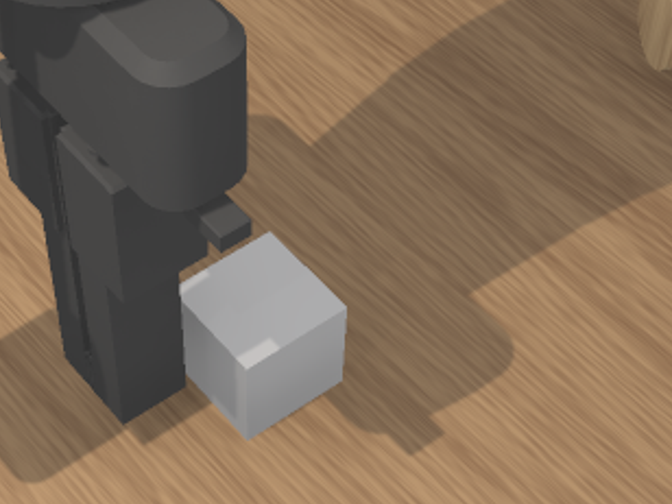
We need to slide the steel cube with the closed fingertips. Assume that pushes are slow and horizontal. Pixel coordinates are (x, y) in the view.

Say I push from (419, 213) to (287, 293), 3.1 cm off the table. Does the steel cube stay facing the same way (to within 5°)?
Yes.
